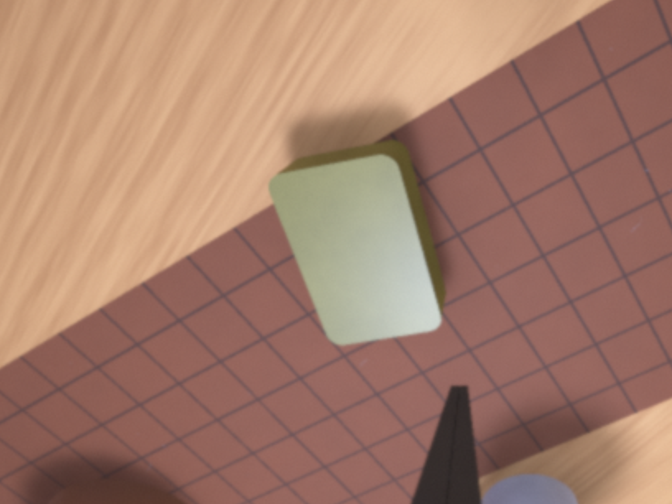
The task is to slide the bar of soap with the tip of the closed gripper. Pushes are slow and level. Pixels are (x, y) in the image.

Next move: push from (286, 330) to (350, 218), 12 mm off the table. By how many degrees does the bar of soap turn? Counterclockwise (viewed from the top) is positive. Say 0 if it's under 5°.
-15
